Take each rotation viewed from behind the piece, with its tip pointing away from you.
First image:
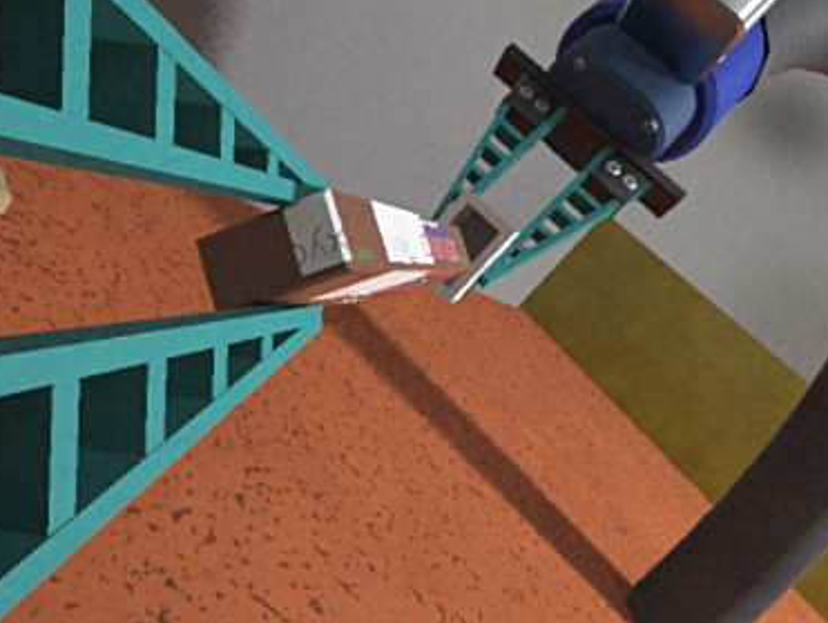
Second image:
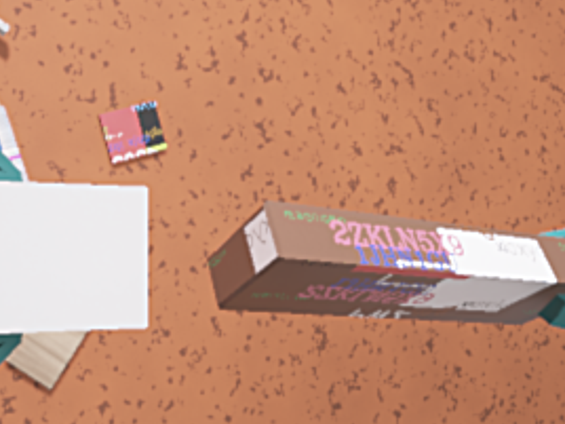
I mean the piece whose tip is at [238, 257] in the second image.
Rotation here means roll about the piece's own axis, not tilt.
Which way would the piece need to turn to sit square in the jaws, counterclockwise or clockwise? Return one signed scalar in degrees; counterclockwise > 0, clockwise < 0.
-20

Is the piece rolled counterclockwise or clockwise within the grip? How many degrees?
20° counterclockwise
